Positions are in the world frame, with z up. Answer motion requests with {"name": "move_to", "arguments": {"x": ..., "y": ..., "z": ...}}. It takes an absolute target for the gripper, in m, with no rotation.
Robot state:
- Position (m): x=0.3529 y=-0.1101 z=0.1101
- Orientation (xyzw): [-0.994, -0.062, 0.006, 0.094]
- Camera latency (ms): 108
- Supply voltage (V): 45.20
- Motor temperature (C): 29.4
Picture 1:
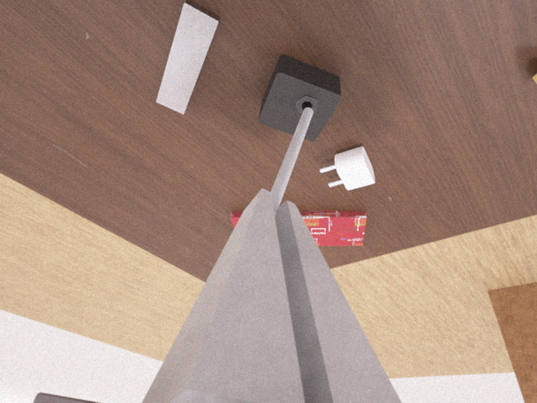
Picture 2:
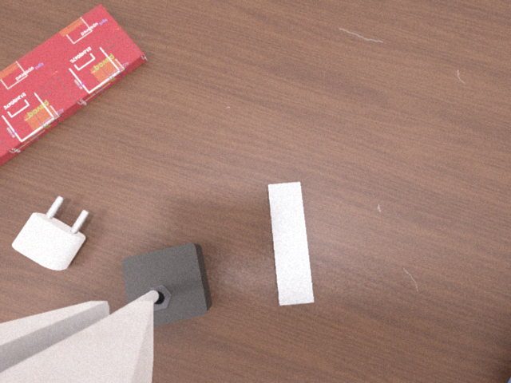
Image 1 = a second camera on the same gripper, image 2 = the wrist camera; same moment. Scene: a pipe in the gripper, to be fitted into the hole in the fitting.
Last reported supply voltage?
45.20 V
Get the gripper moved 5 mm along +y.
{"name": "move_to", "arguments": {"x": 0.3529, "y": -0.1051, "z": 0.1101}}
